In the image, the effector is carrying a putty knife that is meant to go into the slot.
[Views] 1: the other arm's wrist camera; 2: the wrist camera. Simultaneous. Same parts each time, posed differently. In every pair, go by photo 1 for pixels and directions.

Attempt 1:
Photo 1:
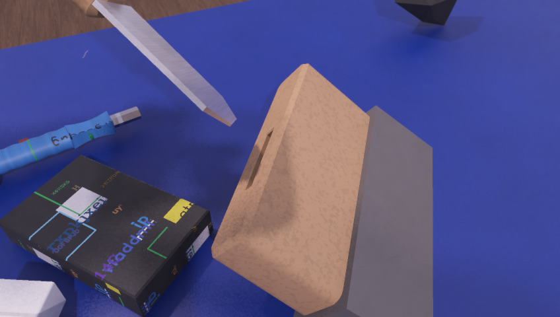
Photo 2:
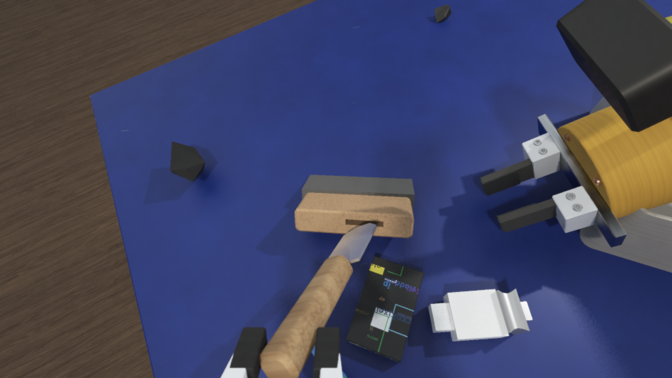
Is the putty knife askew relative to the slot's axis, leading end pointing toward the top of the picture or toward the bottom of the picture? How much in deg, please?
7° down
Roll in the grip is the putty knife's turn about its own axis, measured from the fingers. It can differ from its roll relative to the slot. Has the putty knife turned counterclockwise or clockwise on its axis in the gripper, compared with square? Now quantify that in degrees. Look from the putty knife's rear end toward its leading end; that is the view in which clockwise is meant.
29° counterclockwise
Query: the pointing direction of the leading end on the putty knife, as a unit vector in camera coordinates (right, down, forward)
[0.71, 0.69, 0.14]
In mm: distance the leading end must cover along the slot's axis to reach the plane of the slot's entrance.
13.6 mm

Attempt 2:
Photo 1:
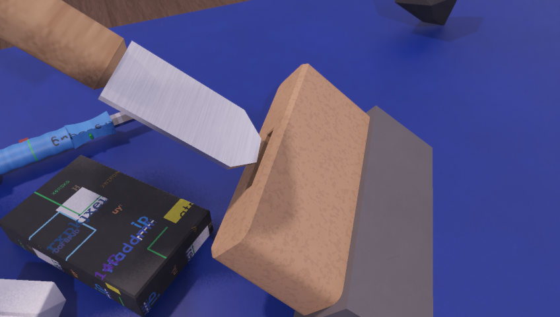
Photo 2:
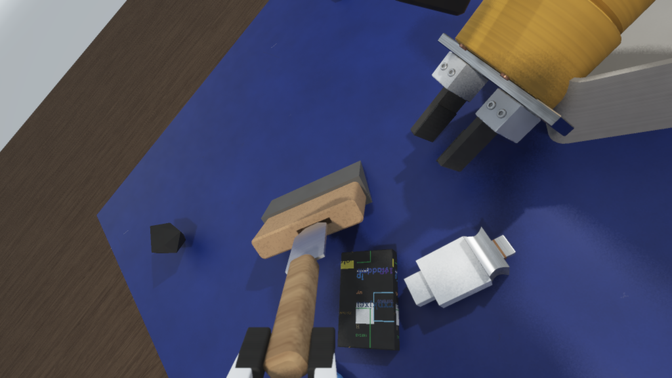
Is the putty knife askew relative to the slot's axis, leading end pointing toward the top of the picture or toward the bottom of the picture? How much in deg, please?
6° up
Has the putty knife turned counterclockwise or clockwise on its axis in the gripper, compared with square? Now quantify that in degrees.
28° counterclockwise
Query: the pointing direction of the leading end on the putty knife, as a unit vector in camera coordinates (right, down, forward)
[0.80, 0.47, 0.38]
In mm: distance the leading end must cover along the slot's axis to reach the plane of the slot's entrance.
1.9 mm

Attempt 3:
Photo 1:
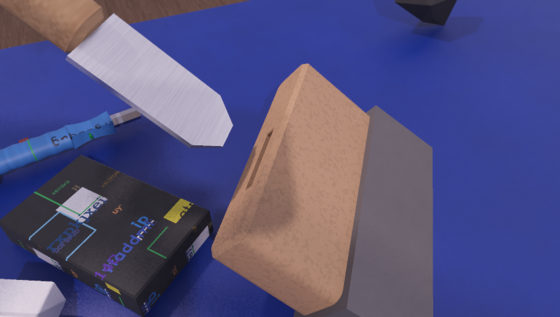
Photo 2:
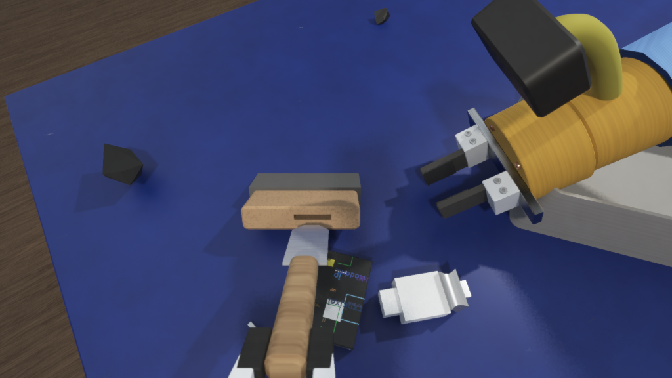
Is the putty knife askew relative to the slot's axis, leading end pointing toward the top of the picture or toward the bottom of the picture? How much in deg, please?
0°
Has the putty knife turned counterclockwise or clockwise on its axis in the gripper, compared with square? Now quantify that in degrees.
0°
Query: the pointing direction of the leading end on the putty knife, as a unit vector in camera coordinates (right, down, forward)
[0.76, 0.58, 0.29]
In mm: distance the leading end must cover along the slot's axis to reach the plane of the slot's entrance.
12.0 mm

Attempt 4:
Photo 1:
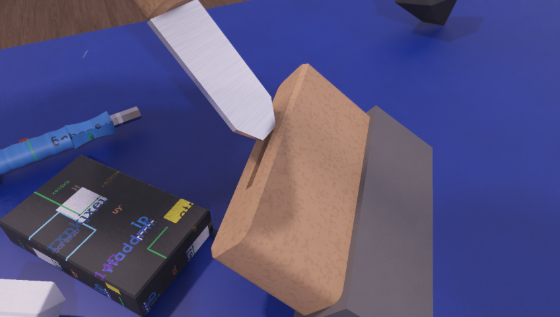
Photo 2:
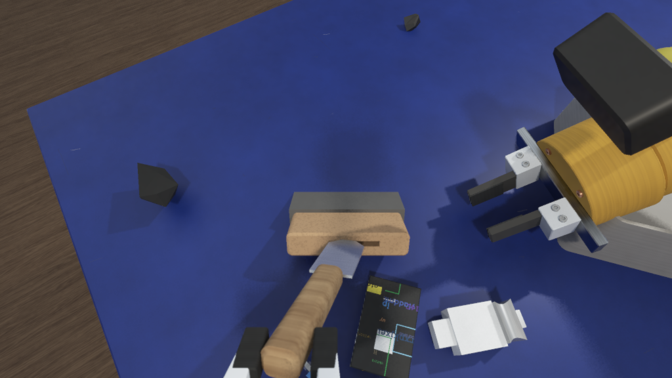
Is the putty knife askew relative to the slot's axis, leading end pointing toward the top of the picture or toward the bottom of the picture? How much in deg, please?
15° down
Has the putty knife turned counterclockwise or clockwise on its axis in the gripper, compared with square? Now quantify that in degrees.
1° clockwise
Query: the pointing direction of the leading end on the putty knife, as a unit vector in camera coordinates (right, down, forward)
[0.60, 0.78, 0.19]
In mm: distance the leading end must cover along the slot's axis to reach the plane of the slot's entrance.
1.4 mm

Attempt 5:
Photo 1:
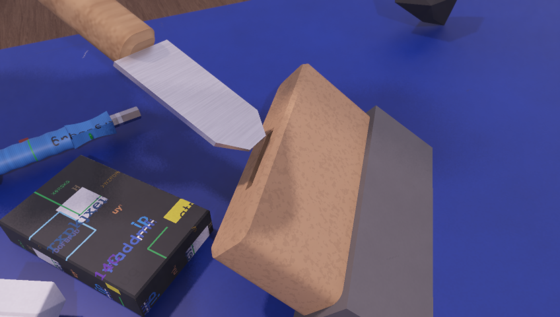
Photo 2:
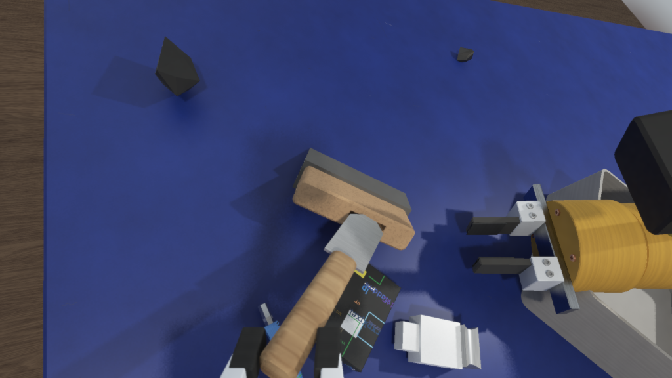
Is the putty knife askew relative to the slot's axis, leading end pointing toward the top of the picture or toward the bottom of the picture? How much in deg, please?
1° down
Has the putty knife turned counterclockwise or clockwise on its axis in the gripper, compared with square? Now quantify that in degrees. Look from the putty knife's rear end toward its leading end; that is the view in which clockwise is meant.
23° clockwise
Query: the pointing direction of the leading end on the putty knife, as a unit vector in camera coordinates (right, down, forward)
[0.78, 0.62, -0.10]
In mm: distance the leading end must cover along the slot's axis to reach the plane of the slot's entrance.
3.8 mm

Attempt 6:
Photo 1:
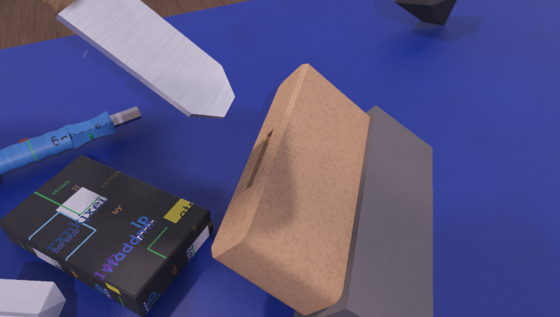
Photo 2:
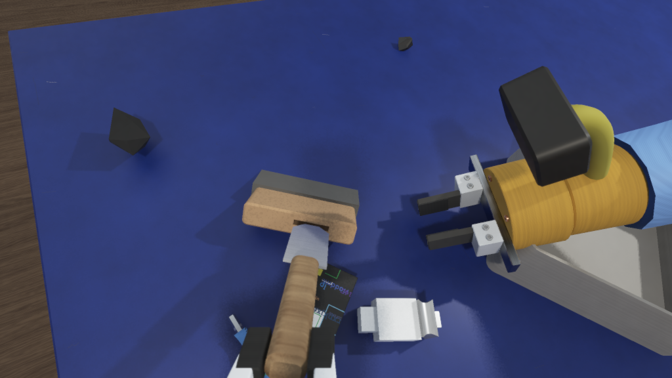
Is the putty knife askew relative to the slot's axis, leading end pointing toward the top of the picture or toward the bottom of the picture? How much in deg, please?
0°
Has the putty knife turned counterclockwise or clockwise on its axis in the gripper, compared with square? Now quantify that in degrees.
12° clockwise
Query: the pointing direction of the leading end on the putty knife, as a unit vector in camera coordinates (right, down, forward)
[0.76, 0.58, 0.29]
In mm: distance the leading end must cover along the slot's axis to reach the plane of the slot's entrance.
17.7 mm
